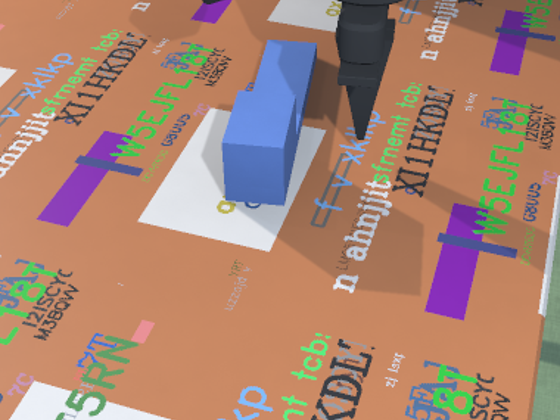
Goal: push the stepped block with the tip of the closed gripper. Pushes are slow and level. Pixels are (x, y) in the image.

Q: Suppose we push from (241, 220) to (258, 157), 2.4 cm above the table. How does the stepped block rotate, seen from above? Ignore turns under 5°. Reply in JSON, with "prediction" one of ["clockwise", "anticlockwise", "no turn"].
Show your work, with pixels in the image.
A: In the image, it goes mostly up.
The center of mass is at (269, 125). Projected to the push's height, it's at (268, 114).
The push's line passes through the center of mass.
Pushing up, through the center of mass, slides it with almost no turn.
Answer: {"prediction": "no turn"}
